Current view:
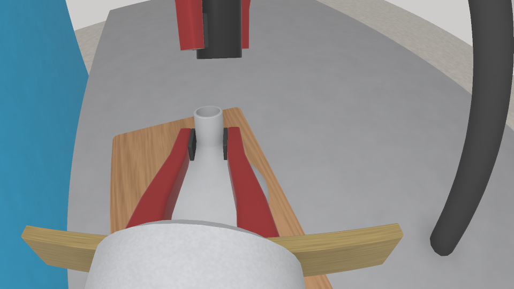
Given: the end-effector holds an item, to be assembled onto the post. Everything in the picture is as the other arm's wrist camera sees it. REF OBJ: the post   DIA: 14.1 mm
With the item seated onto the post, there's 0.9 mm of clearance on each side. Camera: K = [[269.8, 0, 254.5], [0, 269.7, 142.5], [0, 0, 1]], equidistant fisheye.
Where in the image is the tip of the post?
(208, 111)
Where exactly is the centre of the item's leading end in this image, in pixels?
(219, 58)
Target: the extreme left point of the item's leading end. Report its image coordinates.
(196, 59)
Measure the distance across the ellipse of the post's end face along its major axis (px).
29 px
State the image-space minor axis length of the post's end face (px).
12 px
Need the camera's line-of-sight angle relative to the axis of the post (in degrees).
65°
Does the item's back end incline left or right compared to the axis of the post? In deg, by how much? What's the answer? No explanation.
Right, 1°
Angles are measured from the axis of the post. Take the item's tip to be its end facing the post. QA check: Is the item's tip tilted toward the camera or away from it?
The tip is tilted 13° toward the camera.
